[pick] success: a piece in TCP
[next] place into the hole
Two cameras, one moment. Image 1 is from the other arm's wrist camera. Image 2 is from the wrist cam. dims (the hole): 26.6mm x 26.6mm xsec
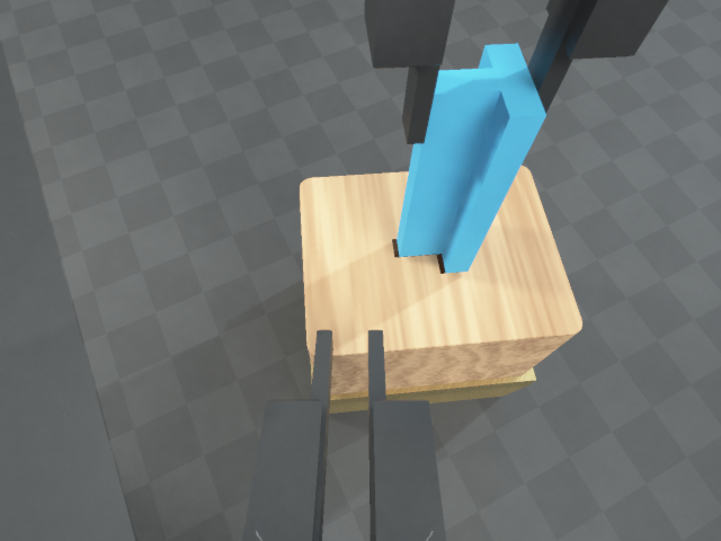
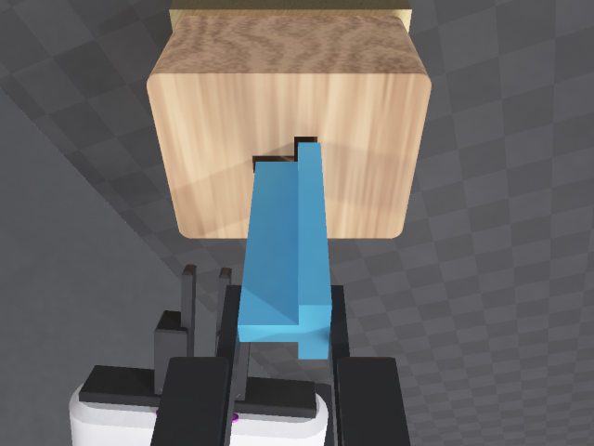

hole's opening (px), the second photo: (284, 164)
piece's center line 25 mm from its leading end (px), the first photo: (440, 209)
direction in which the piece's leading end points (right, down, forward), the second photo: [0.00, -0.67, 0.74]
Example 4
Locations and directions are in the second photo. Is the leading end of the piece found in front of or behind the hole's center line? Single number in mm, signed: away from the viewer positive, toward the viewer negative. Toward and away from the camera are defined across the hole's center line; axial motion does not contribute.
1.1
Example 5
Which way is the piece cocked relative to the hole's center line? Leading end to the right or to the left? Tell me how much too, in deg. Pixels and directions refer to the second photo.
0 deg
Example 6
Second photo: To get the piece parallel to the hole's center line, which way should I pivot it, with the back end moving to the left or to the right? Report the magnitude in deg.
0 deg
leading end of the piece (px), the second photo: (288, 169)
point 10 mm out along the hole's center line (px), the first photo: (429, 232)
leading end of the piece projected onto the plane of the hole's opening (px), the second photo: (288, 166)
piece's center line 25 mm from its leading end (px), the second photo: (287, 208)
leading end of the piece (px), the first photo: (429, 245)
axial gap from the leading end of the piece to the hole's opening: 2.1 mm
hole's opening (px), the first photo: (425, 245)
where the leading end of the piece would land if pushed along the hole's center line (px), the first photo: (429, 248)
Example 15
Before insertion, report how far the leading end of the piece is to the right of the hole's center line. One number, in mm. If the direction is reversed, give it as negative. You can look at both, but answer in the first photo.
1.8
